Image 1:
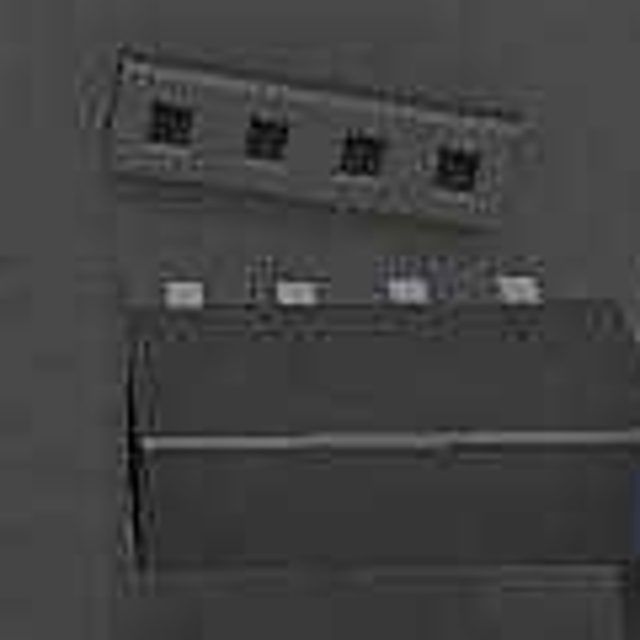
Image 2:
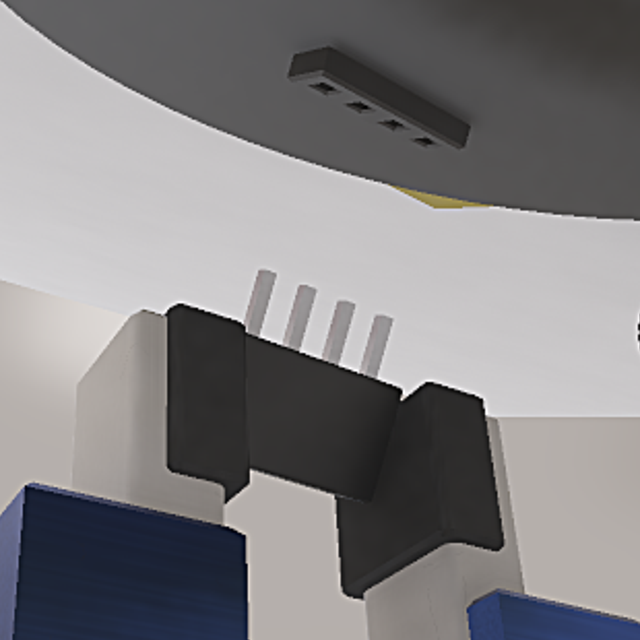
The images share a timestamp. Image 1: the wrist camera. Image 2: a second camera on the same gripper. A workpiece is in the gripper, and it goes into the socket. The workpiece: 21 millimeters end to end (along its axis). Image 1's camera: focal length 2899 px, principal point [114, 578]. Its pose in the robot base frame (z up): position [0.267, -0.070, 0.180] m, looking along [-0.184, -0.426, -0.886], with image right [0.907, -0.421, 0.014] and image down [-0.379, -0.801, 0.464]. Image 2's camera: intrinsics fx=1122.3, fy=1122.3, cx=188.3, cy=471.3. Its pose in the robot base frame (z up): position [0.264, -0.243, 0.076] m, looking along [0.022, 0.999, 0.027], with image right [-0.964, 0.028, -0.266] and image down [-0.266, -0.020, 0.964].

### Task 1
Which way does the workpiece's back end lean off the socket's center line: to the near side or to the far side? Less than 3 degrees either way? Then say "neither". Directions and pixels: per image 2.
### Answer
neither

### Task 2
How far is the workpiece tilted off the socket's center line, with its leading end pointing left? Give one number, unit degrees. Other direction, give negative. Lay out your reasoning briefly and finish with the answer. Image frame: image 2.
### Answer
Leading end at [327, 294]
20 mm back along its center line: [277, 472]
If it were straight, that would be at [278, 472]
The difference has a component of 1.2 px left
At about 9.23 px/mm, that's 1.2 / 9.23 = 0.1 mm
Its back end leans asin(0.1 / 20) = 0° that way
So: 0

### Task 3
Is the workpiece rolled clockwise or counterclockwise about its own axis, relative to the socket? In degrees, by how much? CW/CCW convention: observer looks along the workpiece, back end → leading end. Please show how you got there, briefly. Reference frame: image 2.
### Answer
Across its leading end, its midline runs from [261, 269] to [389, 318]
Matched to the socket, that would run from [268, 268] to [382, 318]
So it's rolled about 10° counterclockwise
So: Counterclockwise, 10 degrees
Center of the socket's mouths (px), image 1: [314, 151]
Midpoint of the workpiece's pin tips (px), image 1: [349, 296]
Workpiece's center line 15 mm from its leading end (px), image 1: [388, 443]
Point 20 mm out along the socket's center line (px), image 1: [347, 296]
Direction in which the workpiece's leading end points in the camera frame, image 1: [-0.04, -0.49, 0.87]
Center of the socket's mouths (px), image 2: [377, 116]
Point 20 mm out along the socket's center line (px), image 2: [327, 296]
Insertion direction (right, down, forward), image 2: [0.27, -0.96, -0.03]
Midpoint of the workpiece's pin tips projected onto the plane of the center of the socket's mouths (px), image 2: [377, 116]
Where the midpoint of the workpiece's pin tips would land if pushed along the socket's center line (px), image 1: [316, 151]
